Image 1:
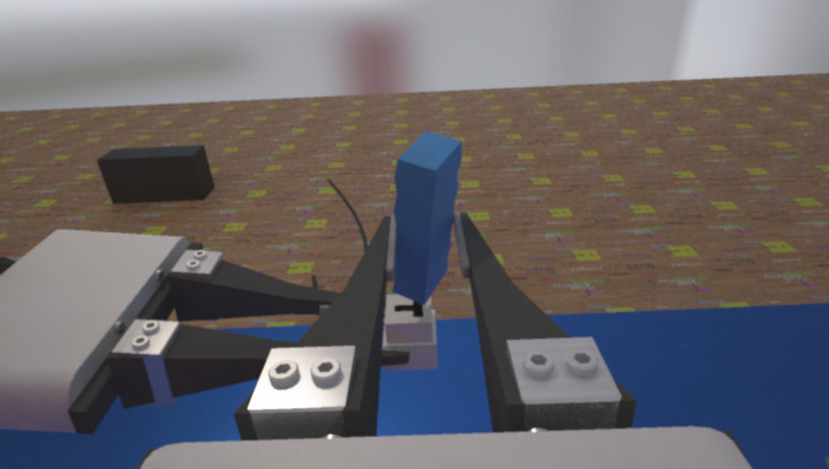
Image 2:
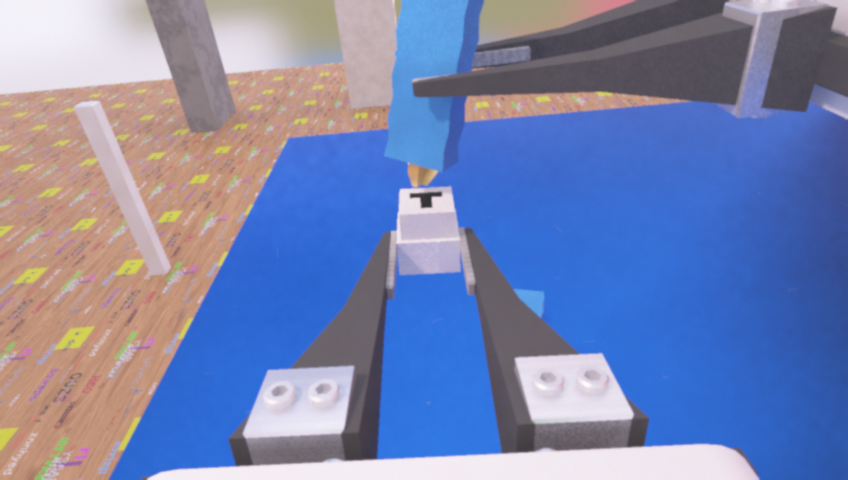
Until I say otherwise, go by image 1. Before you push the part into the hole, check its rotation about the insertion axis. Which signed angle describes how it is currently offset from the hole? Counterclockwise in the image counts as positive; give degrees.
-27°
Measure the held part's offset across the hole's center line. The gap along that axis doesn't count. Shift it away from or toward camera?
Toward
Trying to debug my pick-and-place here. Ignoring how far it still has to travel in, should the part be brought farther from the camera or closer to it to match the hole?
Closer
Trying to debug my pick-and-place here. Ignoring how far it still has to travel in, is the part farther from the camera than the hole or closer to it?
Farther
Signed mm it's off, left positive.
-4.8 mm
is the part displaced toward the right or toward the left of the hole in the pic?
toward the right
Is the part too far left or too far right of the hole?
right
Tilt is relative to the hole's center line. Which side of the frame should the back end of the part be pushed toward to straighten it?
Left
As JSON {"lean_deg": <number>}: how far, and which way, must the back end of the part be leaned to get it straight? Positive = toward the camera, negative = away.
{"lean_deg": -10}
